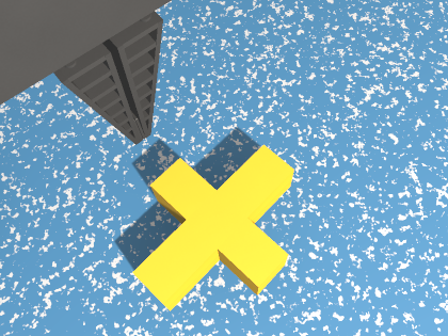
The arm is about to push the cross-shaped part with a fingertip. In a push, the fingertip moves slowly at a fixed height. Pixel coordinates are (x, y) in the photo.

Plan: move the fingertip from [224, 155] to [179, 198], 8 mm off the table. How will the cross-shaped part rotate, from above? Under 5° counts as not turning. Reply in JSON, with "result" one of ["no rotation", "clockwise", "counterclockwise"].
{"result": "counterclockwise"}
